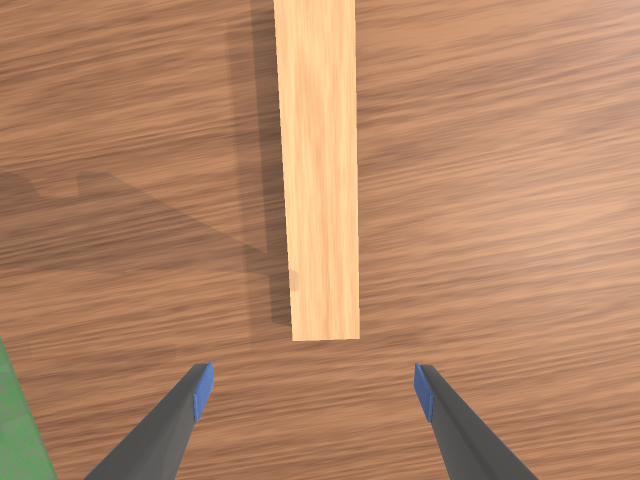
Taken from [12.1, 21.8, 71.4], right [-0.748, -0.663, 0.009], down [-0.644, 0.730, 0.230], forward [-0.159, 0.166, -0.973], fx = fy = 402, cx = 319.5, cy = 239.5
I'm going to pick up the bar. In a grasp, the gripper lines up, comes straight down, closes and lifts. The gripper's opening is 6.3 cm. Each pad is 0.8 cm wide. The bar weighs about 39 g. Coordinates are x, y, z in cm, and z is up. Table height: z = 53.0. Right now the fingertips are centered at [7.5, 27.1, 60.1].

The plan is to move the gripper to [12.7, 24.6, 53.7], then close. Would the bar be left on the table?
Yes

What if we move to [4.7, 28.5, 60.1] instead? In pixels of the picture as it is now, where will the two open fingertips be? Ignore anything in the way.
[253, 452] and [444, 453]

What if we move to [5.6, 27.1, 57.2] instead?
[270, 360] and [430, 361]
